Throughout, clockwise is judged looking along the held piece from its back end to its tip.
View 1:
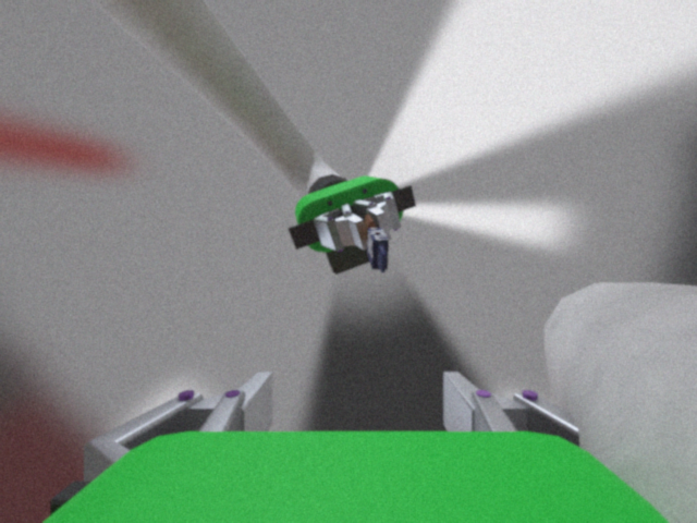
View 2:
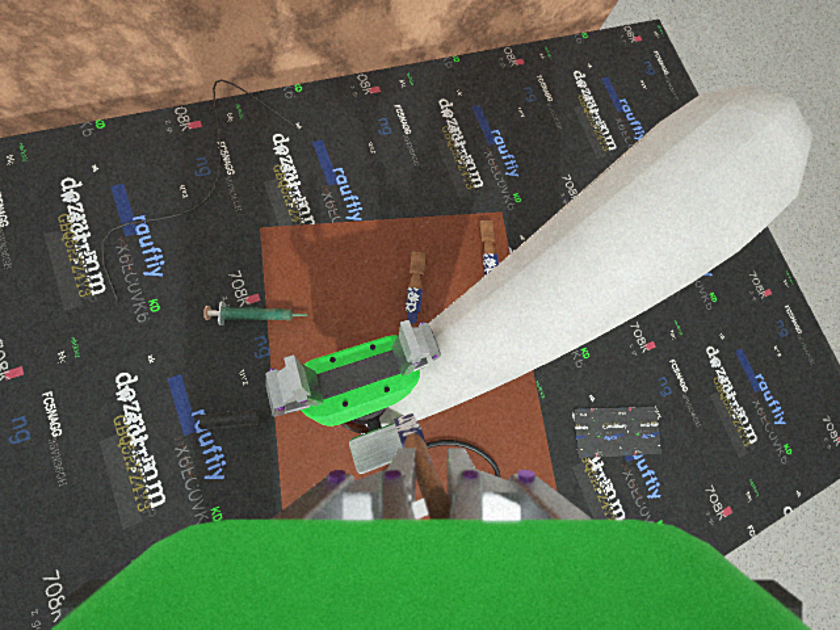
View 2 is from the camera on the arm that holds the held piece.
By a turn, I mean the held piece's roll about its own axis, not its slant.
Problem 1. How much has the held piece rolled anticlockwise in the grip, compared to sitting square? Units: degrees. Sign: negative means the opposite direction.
+17.3
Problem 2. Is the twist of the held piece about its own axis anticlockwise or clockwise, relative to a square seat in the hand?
Anticlockwise
